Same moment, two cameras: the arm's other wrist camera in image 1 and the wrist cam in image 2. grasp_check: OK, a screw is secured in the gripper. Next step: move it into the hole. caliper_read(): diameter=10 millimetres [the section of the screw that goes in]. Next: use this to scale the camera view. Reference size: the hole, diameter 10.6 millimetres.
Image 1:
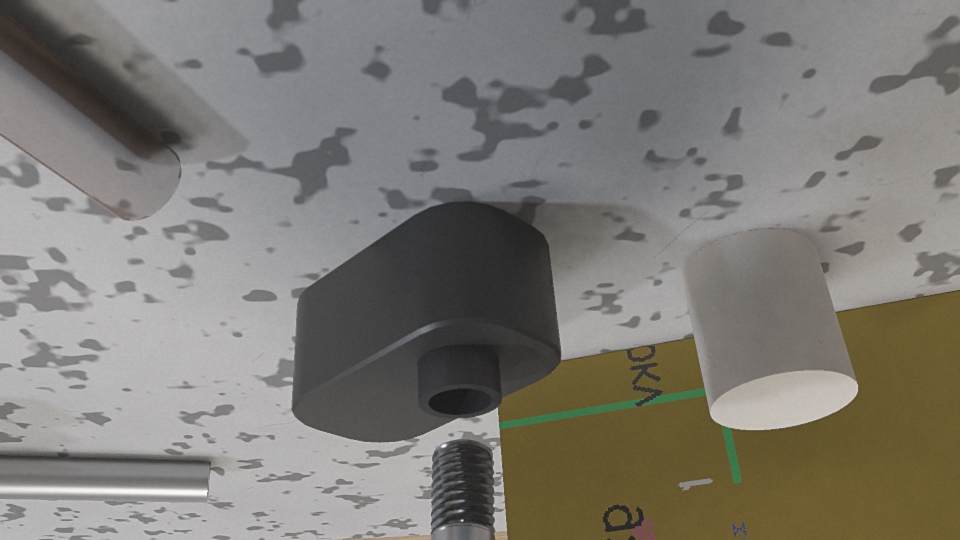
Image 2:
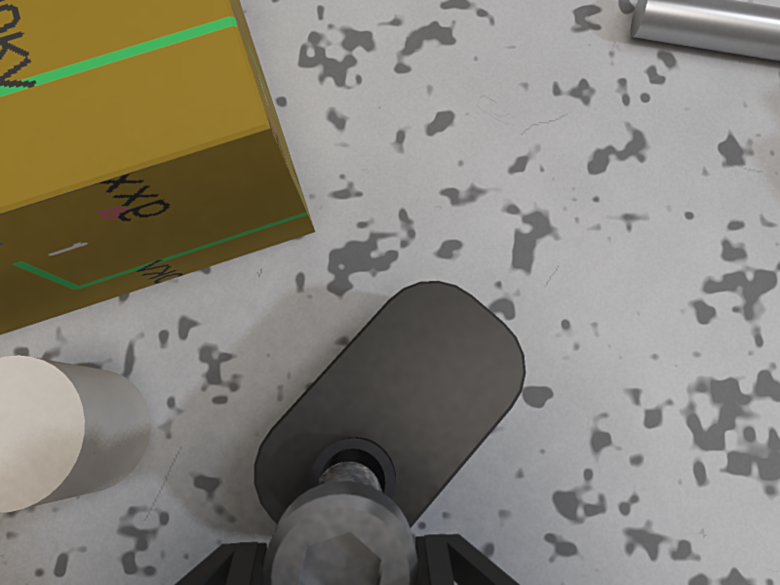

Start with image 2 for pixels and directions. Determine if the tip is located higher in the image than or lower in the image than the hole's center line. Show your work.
Tip at [348, 494], hole at [352, 482]
Gap along the axis ≈ 9.3 mm
Pushed straight in, it lands at [352, 487]
Its miss has a component of 5.4 px down in the image
Scale that way ≈ 6.45 px/mm
Offset = 5.4 / 6.45 = 0.8 mm
Answer: lower
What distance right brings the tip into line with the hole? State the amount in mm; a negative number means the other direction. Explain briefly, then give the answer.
Tip at [348, 494], hole at [352, 482]
Gap along the axis ≈ 9.3 mm
Pushed straight in, it lands at [352, 487]
Its miss has a component of 0.2 px right
Scale that way ≈ 6.18 px/mm
Offset = 0.2 / 6.18 = 0.0 mm
Answer: 0.0
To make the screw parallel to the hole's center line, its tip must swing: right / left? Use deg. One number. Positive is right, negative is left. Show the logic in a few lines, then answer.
Tip at [348, 494]
30 mm back along its center line: [341, 574]
If it were straight, that would be at [324, 528]
The difference has a component of 16.5 px right
At about 10.05 px/mm, that's 16.5 / 10.05 = 1.6 mm
Its tail end leans asin(1.6 / 30) = 3° that way, so its tip points left
Answer: 3
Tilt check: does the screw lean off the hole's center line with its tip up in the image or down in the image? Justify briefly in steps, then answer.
Tip at [348, 494]
30 mm back along its center line: [341, 574]
If it were straight, that would be at [324, 528]
The difference has a component of 46.6 px down in the image
At about 10.69 px/mm, that's 46.6 / 10.69 = 4.4 mm
Its tail end leans asin(4.4 / 30) = 8° that way, so its tip points up in the image
Answer: up
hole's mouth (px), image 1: [460, 402]
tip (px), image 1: [463, 453]
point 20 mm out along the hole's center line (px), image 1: [466, 521]
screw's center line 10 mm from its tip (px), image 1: [462, 512]
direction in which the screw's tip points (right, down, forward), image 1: [-0.01, -0.76, 0.65]
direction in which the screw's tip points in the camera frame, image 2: [-0.04, 0.06, 1.00]
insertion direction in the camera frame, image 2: [0.01, 0.20, 0.98]
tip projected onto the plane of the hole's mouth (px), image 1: [460, 400]
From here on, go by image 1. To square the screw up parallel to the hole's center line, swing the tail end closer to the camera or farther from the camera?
farther
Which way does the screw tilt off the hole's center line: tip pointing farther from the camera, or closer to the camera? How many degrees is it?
farther, 9 degrees
